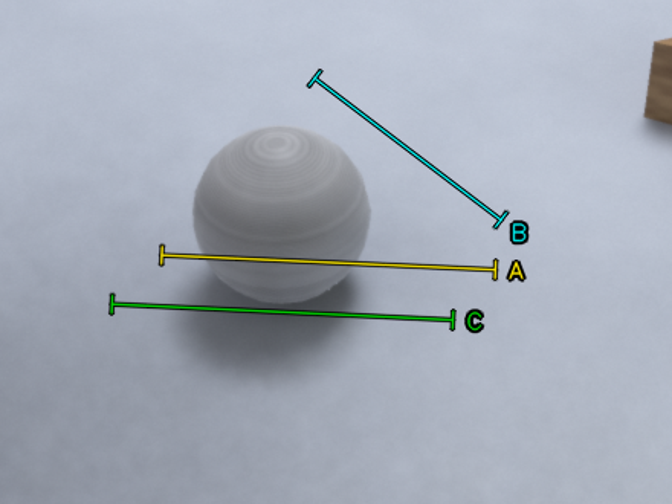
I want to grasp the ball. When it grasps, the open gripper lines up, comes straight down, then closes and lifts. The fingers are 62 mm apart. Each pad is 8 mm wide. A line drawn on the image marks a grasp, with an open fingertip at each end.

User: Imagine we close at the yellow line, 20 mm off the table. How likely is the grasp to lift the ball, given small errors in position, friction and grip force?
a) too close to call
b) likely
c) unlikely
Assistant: c
